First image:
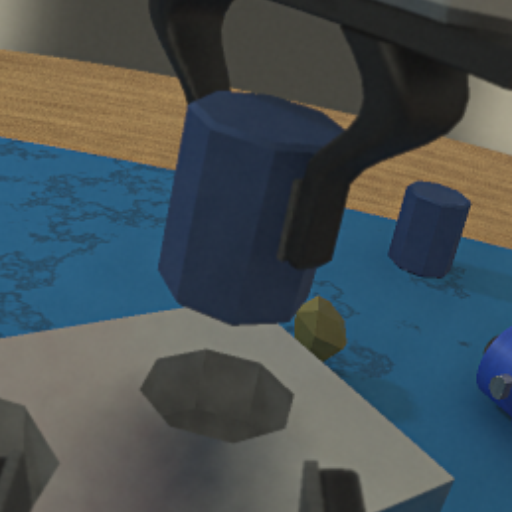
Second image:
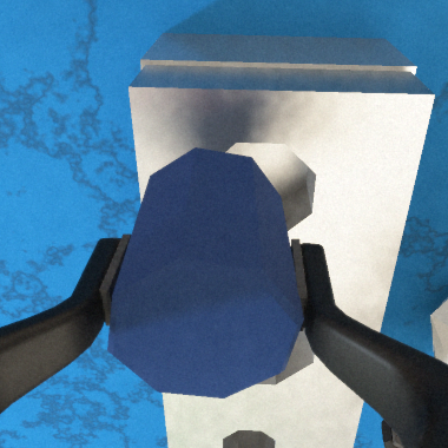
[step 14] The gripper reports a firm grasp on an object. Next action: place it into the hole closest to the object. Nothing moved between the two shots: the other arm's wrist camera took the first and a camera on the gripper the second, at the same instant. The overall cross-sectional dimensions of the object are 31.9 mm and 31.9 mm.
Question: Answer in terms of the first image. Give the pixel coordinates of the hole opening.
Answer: [218, 392]
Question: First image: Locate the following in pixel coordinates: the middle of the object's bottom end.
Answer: [232, 287]
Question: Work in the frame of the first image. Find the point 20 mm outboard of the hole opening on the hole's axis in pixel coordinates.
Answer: [234, 314]
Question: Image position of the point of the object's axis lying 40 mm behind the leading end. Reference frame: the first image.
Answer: [271, 120]
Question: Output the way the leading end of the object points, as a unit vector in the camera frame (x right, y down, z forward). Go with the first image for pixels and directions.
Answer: [-0.19, 0.82, 0.54]
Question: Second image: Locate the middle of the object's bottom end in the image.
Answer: [212, 206]
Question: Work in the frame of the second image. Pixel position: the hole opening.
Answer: [258, 193]
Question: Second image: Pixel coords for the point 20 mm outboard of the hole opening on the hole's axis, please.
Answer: [259, 234]
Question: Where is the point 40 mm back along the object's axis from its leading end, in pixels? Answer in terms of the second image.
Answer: [204, 336]
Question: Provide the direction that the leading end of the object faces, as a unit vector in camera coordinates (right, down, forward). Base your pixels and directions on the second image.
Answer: [-0.04, -0.48, 0.88]
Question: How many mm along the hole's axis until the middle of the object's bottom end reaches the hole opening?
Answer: 18.9 mm
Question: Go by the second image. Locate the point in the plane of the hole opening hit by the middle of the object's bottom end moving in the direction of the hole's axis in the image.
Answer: [218, 169]
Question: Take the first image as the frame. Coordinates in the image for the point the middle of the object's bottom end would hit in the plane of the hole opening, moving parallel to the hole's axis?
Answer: [219, 357]
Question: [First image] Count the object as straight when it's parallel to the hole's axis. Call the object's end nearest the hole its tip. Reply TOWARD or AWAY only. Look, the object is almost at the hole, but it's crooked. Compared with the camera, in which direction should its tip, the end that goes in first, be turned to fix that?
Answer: TOWARD
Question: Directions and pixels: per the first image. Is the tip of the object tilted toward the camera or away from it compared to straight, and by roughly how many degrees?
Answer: Away from the camera, 2°
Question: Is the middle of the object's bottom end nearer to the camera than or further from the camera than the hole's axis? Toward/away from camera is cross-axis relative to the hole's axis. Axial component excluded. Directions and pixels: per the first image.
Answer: further
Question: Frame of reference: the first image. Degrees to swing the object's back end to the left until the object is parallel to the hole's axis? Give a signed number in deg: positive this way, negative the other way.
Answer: +2
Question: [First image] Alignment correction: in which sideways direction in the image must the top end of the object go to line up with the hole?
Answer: Left
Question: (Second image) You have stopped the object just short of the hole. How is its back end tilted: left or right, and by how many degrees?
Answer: Right, 3°
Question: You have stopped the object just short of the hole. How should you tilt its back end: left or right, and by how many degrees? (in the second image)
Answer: Left, 3°
